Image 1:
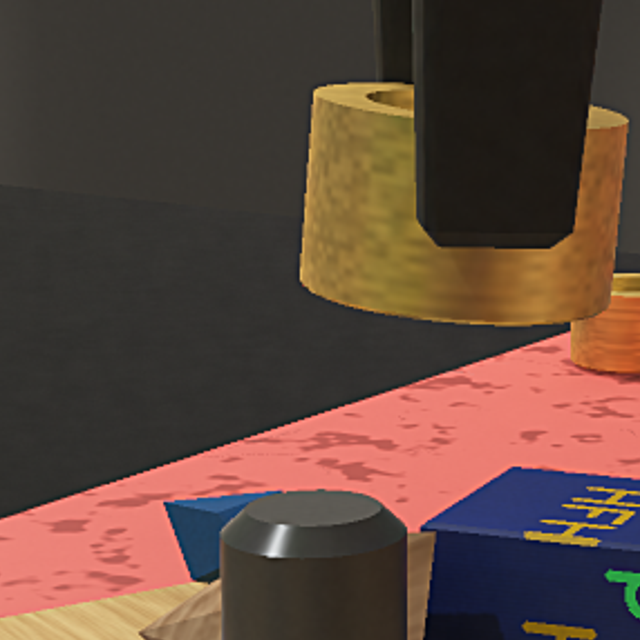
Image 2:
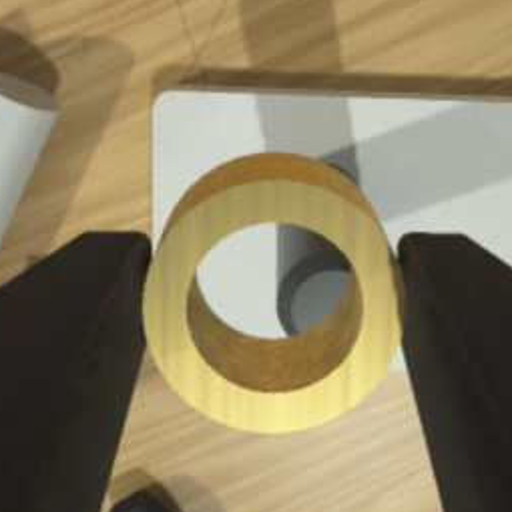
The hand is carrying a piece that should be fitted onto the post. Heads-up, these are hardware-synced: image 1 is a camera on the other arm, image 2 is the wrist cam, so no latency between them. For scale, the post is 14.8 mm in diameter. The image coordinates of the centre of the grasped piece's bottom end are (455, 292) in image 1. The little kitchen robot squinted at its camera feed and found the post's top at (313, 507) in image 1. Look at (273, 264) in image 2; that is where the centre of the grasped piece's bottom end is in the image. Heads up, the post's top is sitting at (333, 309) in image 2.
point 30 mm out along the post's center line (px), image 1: (309, 137)
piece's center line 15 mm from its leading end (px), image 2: (275, 306)
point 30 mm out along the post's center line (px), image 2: (347, 426)
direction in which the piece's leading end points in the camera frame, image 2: [-0.07, -0.18, 0.98]
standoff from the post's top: 16 mm
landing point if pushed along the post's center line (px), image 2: (274, 219)
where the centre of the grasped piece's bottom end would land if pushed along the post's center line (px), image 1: (455, 476)
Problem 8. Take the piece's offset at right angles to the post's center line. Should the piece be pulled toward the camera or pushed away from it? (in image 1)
pulled
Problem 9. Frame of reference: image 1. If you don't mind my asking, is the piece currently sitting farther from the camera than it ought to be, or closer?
farther
